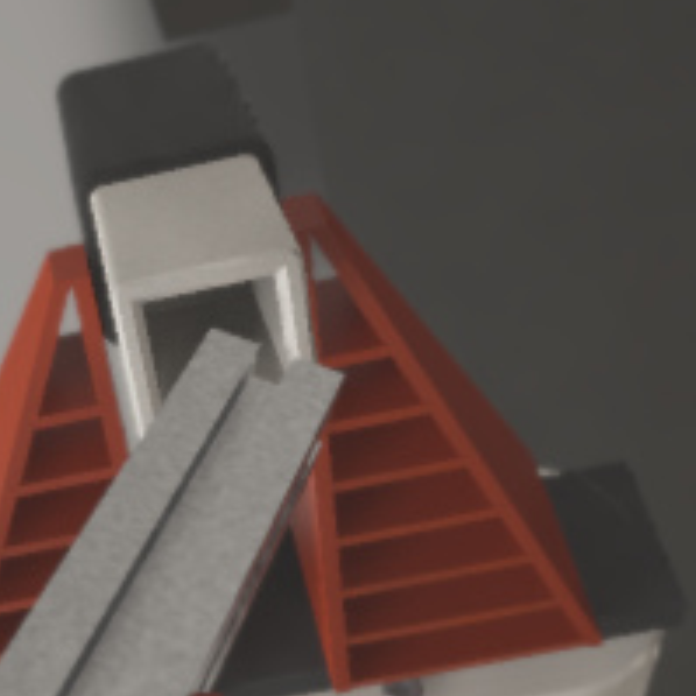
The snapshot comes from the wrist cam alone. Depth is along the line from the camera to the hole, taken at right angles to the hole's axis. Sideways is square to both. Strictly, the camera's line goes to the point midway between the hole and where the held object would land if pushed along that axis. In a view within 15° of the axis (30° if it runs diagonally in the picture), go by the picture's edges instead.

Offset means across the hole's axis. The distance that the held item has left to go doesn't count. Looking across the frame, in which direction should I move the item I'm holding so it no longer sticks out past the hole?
To the left.
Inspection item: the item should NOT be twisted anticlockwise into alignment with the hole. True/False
False
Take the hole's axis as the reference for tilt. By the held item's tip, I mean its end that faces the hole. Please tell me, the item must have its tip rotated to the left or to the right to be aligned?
To the left.
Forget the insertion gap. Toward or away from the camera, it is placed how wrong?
Too far away from the camera
